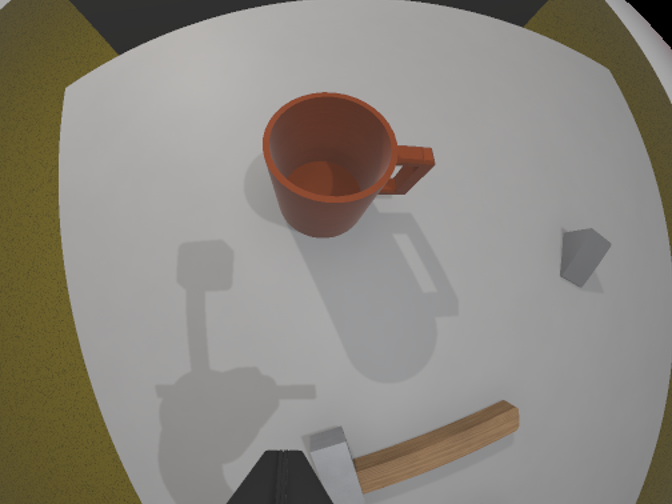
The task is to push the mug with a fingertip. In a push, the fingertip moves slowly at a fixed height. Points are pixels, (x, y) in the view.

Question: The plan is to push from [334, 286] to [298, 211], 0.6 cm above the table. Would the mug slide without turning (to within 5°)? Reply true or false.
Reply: false

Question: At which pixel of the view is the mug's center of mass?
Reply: [334, 177]

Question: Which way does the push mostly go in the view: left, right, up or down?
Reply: up
